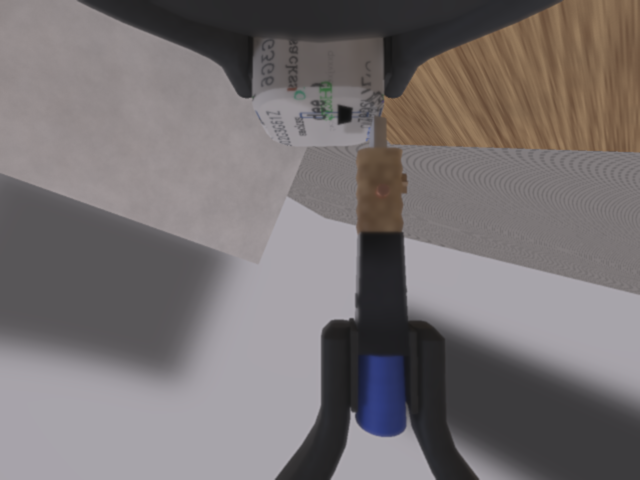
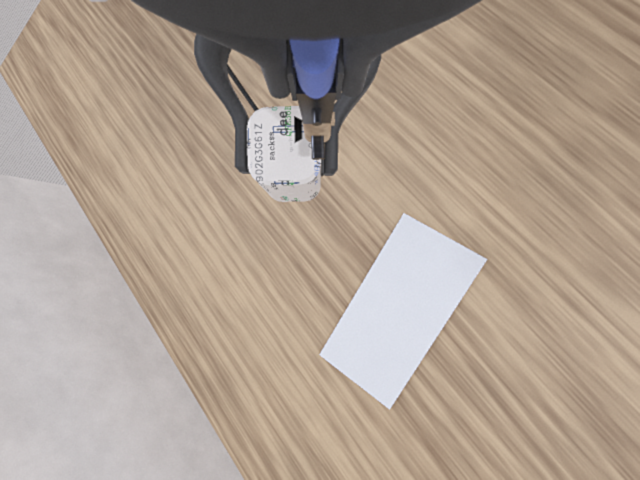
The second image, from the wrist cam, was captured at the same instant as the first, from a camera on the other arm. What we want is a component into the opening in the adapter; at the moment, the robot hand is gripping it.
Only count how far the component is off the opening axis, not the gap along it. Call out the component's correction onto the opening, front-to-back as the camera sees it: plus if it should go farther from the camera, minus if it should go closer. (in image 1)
-2.1 mm
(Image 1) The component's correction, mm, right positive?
-7.4 mm
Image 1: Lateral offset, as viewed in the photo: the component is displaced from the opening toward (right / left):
Right
